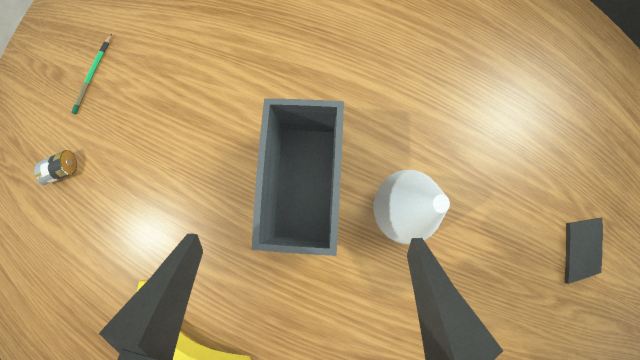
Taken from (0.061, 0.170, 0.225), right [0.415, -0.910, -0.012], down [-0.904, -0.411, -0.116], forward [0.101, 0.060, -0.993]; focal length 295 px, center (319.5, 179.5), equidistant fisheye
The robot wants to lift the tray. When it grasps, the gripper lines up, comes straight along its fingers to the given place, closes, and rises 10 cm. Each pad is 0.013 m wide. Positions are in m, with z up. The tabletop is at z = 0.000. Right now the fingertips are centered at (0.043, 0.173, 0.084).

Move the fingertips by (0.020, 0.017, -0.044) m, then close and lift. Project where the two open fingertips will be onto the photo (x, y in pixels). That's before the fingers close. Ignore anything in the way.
(217, 198) and (378, 200)

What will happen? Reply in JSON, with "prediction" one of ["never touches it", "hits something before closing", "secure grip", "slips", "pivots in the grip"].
{"prediction": "secure grip"}

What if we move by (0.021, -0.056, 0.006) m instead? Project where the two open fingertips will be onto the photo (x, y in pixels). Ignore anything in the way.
(317, 255) and (514, 246)

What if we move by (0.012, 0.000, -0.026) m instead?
(225, 220) and (404, 222)

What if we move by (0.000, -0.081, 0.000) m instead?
(346, 312) and (523, 294)

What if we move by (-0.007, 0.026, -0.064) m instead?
(202, 226) and (345, 230)
